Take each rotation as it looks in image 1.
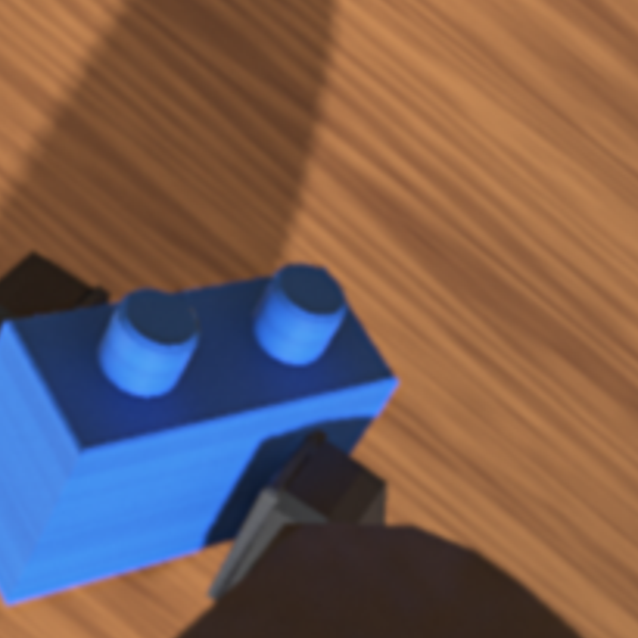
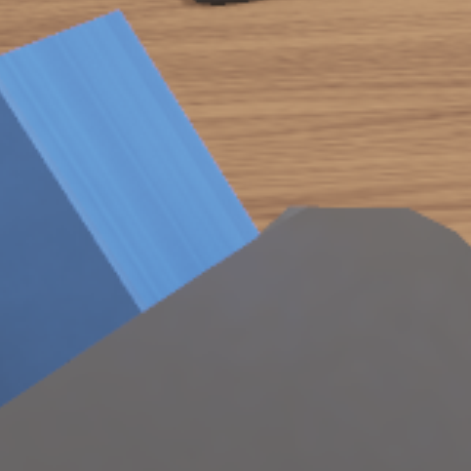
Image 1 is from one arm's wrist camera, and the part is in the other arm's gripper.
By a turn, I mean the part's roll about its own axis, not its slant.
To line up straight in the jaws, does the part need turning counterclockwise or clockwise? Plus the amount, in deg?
30.6° counterclockwise
